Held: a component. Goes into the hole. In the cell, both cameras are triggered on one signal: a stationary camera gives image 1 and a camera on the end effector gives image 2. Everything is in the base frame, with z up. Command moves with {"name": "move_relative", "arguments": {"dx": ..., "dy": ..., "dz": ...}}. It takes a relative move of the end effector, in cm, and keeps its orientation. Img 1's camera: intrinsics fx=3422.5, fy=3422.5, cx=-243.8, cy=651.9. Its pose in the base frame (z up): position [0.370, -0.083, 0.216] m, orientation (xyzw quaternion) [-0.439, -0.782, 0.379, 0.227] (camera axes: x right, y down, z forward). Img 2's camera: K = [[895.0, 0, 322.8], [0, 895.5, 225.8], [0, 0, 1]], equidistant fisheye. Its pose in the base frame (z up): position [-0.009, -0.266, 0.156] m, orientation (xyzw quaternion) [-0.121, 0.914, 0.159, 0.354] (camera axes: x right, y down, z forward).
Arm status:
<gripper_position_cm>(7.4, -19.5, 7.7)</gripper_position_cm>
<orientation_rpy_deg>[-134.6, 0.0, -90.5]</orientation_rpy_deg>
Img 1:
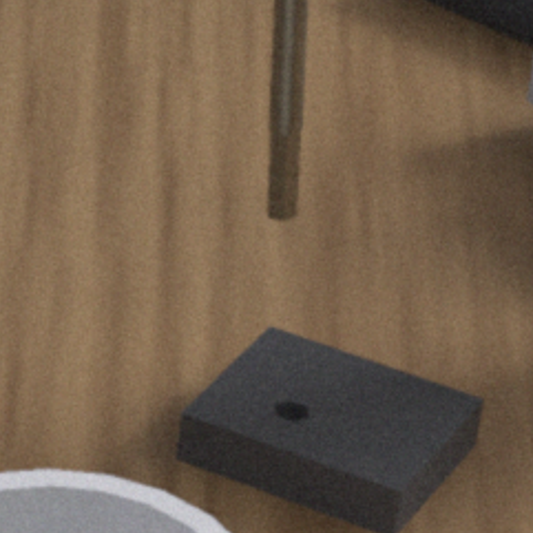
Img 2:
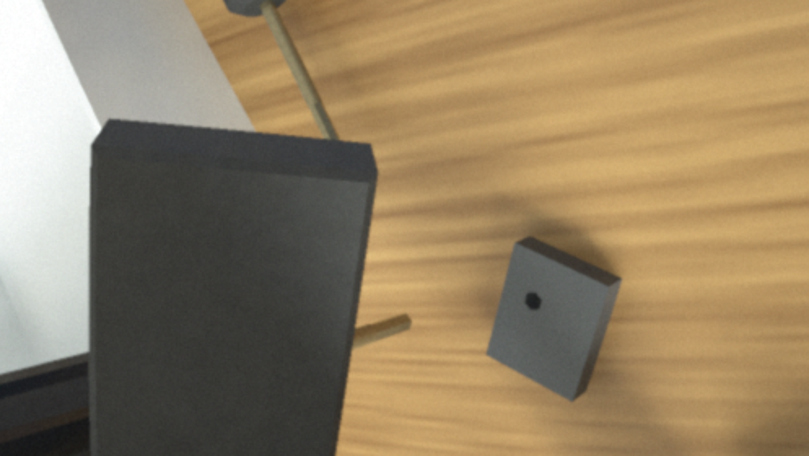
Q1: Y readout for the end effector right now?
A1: -19.5 cm
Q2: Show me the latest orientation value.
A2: [-134.6, 0.0, -90.5]
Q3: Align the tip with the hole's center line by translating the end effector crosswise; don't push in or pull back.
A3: {"name": "move_relative", "arguments": {"dx": -1.0, "dy": 0.1, "dz": 0.0}}
